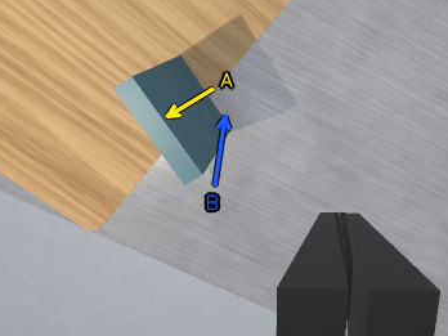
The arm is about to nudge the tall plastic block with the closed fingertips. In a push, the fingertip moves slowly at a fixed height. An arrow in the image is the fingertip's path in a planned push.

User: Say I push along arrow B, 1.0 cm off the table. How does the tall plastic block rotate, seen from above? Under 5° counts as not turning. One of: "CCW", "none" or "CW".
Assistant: CCW

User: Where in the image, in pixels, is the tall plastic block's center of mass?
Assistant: (182, 112)

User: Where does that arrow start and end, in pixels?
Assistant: From (214, 184) to (225, 117)
